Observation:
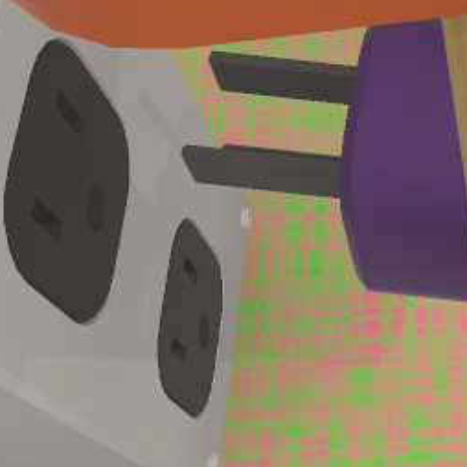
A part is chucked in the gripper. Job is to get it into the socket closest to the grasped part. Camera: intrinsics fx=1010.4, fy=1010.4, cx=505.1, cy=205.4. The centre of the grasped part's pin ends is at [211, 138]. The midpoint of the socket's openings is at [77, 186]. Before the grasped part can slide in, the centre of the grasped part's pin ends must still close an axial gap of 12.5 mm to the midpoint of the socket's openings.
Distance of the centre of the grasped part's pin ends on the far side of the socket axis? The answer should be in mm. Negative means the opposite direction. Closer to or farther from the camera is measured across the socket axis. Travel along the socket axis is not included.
8.6

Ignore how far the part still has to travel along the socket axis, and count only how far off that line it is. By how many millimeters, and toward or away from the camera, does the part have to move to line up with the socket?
8.6 mm toward the camera.

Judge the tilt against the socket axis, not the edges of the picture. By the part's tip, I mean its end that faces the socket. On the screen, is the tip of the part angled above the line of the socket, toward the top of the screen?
Yes

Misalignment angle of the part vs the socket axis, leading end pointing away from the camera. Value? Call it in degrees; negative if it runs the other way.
1

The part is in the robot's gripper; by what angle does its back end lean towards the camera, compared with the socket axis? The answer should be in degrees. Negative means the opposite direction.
1

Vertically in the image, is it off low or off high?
High

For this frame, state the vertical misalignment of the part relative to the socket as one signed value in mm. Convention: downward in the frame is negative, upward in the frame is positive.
+5.8 mm

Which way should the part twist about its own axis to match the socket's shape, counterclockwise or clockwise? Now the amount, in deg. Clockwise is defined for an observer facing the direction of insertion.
counterclockwise, 2 degrees

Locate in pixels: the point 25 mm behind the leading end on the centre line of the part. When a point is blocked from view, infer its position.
[416, 161]

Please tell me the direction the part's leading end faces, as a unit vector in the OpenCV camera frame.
[-0.99, -0.11, 0.02]

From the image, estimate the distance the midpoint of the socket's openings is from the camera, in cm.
12.3 cm

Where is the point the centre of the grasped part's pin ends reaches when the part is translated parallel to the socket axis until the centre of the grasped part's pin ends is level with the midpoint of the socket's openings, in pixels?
[107, 137]

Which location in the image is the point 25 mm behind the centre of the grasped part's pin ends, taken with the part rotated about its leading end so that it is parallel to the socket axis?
[418, 140]

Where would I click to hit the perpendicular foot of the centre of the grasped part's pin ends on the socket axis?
[188, 187]
